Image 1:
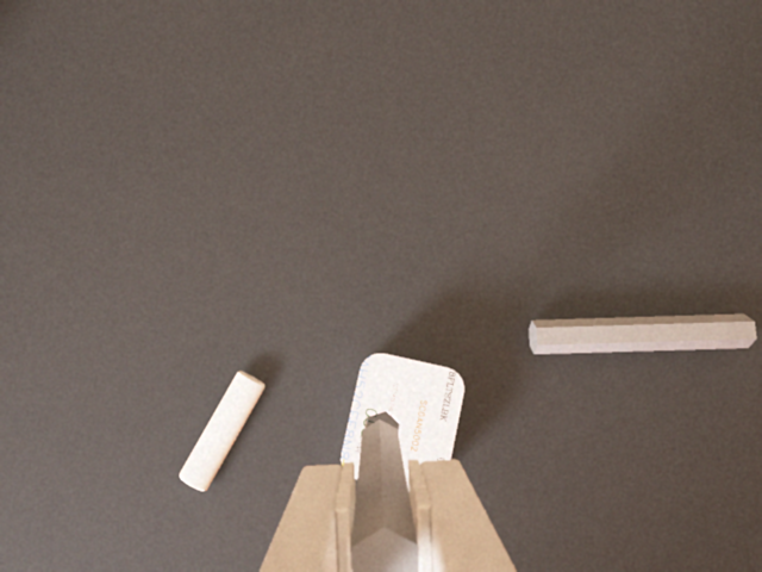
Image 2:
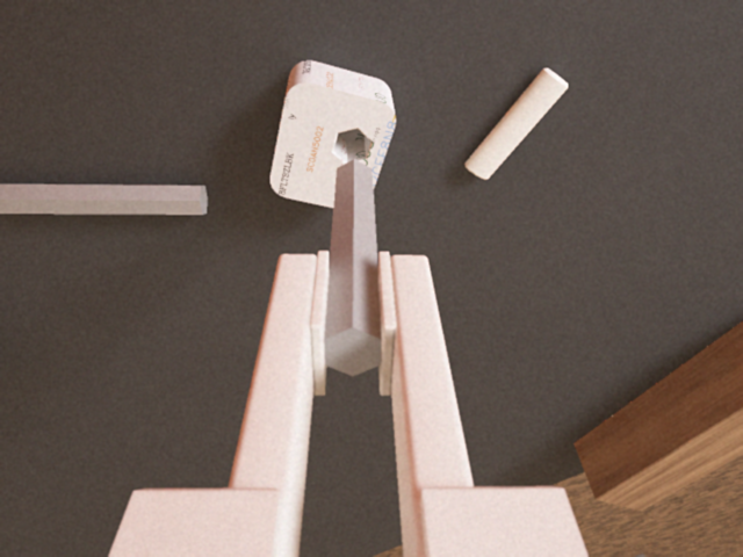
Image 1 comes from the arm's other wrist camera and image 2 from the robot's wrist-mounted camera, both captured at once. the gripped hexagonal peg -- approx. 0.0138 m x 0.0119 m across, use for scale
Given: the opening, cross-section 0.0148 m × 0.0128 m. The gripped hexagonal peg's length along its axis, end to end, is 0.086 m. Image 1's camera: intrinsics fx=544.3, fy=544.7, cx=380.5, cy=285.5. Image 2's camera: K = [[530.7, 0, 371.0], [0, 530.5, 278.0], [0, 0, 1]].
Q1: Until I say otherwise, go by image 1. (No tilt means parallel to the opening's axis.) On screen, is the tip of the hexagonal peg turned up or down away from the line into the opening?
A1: up
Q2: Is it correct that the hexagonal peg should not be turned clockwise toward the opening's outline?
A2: No
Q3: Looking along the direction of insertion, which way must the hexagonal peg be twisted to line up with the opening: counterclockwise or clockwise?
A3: clockwise
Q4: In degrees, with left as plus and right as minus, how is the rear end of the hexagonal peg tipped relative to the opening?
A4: -2.0°
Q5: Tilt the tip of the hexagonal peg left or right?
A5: Right
